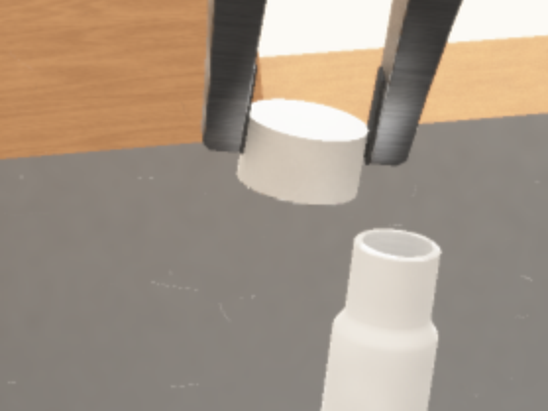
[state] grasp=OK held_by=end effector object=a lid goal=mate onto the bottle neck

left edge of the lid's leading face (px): (236, 173)
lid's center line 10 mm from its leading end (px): (306, 127)
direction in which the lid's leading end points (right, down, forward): [-0.23, 0.91, 0.34]
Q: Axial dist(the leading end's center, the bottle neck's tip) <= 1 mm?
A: yes
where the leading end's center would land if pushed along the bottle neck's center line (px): (296, 187)
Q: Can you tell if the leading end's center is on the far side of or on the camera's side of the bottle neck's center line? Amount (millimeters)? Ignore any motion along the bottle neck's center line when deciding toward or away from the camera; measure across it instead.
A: 20 mm to the far side
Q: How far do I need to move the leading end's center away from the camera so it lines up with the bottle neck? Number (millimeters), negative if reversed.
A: -20
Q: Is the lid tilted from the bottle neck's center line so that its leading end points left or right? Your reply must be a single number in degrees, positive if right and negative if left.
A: -2
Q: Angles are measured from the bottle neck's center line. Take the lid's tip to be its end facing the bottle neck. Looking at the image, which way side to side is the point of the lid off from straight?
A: Left
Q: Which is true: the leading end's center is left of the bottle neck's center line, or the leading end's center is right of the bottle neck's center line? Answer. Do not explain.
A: left
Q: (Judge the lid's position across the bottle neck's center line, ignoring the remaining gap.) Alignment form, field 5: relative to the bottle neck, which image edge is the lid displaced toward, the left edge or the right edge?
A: Left edge
